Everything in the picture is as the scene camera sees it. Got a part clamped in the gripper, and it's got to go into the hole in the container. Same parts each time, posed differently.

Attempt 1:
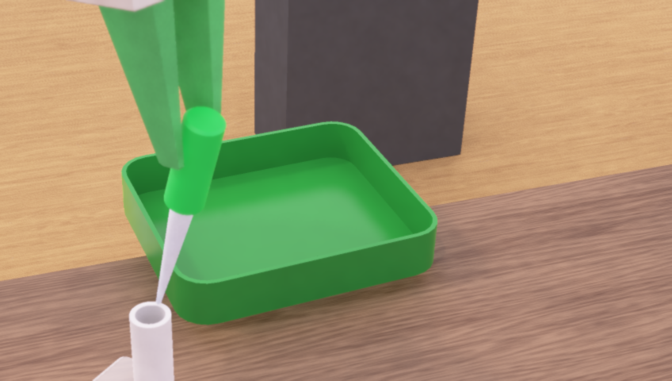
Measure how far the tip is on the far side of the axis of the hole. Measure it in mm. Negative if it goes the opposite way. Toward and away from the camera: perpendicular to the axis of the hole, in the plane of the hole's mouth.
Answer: 5.5
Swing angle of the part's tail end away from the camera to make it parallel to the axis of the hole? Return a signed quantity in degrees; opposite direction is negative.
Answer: 11.8
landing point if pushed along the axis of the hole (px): (158, 304)

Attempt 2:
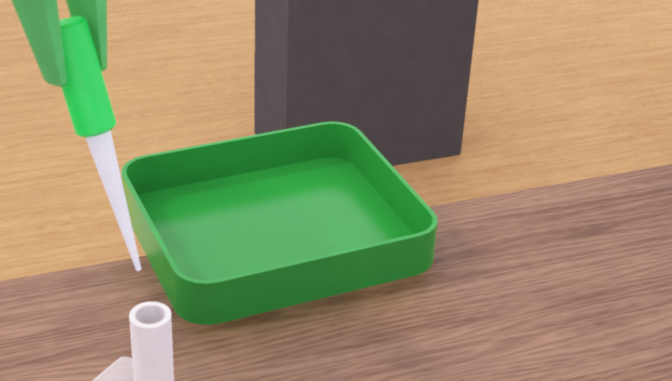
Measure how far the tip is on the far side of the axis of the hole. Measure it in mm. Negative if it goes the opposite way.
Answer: -3.1
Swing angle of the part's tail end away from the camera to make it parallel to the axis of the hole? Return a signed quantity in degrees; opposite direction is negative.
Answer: -13.7
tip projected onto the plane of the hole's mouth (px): (141, 320)

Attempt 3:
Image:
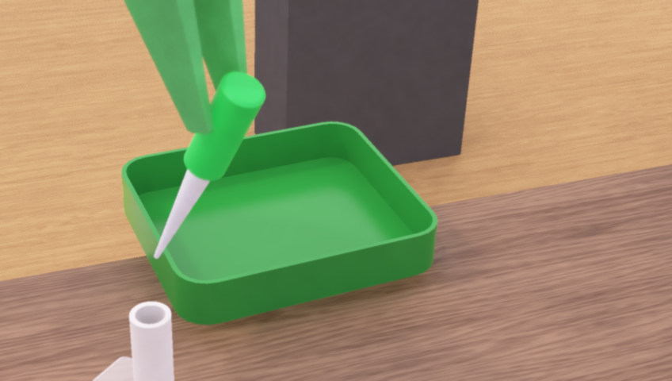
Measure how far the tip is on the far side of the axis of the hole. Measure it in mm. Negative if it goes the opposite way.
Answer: -1.9
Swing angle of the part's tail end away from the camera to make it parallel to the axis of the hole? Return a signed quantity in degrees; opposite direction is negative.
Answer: 19.8
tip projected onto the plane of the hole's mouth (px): (159, 317)

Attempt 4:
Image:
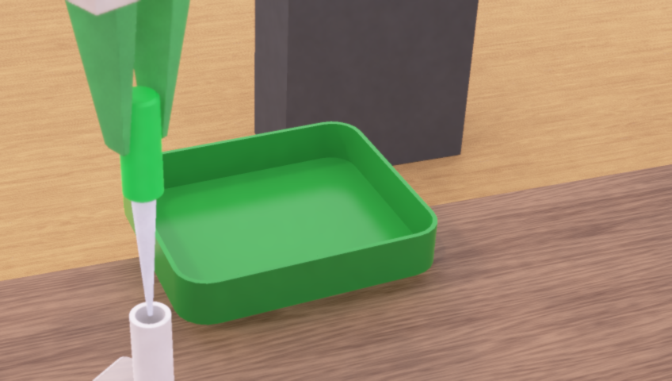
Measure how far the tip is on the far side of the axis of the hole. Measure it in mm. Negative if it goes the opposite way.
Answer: 0.0
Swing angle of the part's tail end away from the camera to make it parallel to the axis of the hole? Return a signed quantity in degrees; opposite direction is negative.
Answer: 0.0
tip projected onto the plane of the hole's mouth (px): (150, 314)

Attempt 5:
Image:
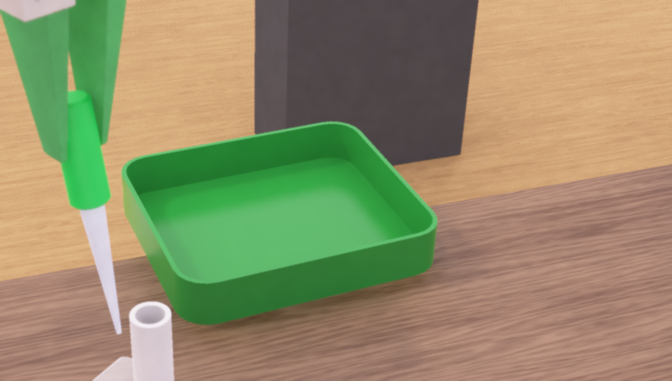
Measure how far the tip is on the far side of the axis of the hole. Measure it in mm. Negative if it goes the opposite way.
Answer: -8.8
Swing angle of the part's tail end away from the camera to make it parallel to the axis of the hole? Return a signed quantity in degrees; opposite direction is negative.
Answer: -7.7
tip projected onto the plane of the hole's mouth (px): (119, 333)

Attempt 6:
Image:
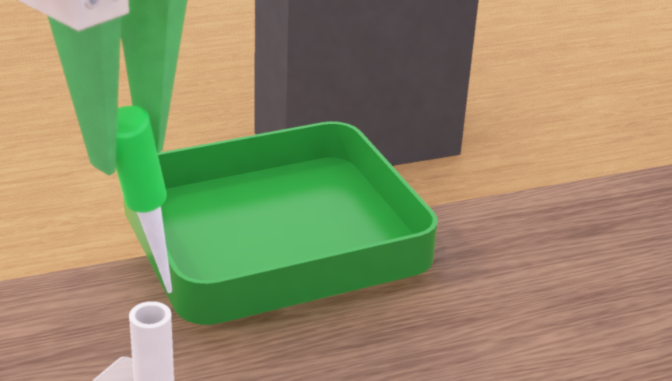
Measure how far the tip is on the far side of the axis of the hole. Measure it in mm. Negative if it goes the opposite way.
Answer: 6.3
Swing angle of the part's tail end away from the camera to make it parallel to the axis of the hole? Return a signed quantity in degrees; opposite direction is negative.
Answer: 15.7
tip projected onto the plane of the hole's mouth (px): (170, 302)

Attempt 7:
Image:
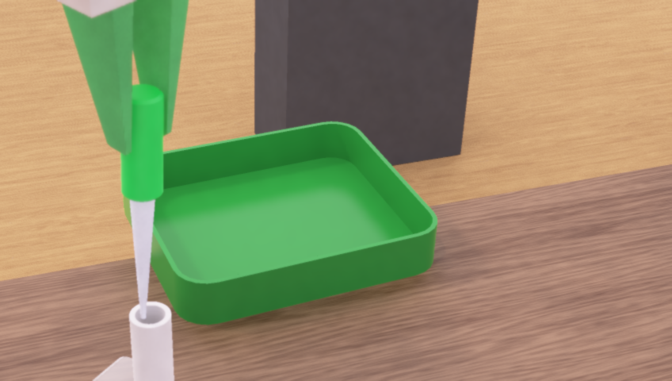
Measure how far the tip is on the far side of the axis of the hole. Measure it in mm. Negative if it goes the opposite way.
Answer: -3.2
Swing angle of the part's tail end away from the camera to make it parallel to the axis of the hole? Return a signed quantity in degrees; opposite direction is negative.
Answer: -1.5
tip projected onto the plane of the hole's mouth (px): (143, 320)
